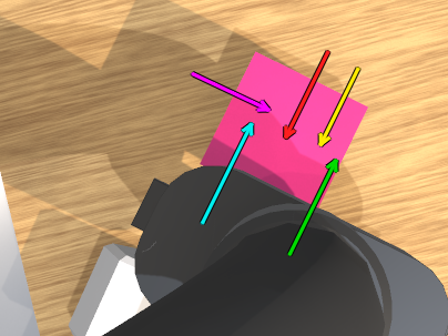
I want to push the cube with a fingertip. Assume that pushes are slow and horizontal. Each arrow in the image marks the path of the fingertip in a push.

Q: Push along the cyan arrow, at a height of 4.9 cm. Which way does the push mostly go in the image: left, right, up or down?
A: up

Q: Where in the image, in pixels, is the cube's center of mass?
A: [284, 137]

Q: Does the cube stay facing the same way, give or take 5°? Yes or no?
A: No
